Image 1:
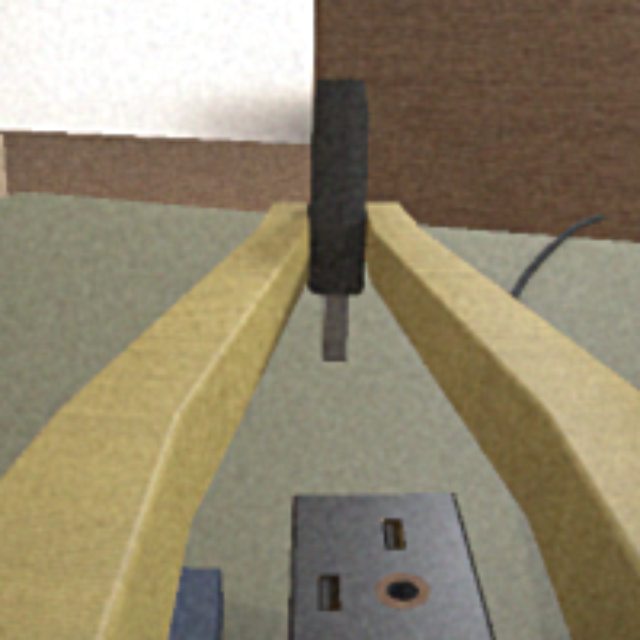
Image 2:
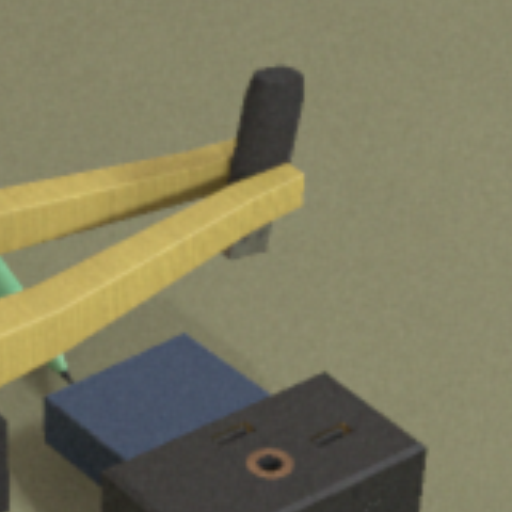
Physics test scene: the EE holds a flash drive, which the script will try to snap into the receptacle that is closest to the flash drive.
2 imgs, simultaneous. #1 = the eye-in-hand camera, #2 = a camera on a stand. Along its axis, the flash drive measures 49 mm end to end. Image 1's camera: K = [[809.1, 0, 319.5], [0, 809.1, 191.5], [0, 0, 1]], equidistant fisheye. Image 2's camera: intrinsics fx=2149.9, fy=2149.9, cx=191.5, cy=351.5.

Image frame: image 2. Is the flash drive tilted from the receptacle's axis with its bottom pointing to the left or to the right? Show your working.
Bottom at [242, 252]
30 mm back along its center line: [264, 145]
If it were straight, that would be at [248, 149]
The difference has a component of 15.9 px to the right
At about 4.1 px/mm, that's 15.9 / 4.1 = 3.9 mm
Its back end leans asin(3.9 / 30) = 7° that way, so its bottom points to the left
So: left
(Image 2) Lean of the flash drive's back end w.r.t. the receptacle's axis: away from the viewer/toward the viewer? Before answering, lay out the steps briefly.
Bottom at [242, 252]
30 mm back along its center line: [264, 145]
If it were straight, that would be at [248, 149]
The difference has a component of 5.2 px away from the viewer
At about 2.07 px/mm, that's 5.2 / 2.07 = 2.5 mm
Its back end leans asin(2.5 / 30) = 5° that way, so its bottom points toward the viewer
So: away
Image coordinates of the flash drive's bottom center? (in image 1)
[333, 352]
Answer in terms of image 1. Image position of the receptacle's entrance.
[329, 592]
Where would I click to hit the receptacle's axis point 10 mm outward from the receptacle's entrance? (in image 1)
[330, 557]
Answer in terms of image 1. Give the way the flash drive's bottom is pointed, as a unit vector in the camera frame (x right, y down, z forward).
[-0.02, 1.00, 0.07]
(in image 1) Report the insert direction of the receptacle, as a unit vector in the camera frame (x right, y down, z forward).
[-0.01, 0.97, 0.22]
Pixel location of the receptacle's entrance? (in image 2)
[232, 433]
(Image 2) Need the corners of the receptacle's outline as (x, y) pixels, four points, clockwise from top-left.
[208, 437], [245, 420], [256, 429], [220, 446]
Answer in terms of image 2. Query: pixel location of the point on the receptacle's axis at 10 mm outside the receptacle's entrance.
[234, 403]
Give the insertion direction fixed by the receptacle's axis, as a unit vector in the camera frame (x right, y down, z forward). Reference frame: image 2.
[-0.03, 0.81, 0.58]
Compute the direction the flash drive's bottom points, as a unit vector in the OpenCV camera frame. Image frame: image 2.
[-0.16, 0.84, 0.51]
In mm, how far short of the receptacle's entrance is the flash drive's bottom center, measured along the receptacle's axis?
57.8 mm
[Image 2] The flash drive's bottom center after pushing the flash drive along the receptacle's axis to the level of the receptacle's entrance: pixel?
[233, 433]
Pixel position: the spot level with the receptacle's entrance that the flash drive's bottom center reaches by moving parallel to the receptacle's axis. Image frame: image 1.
[329, 591]
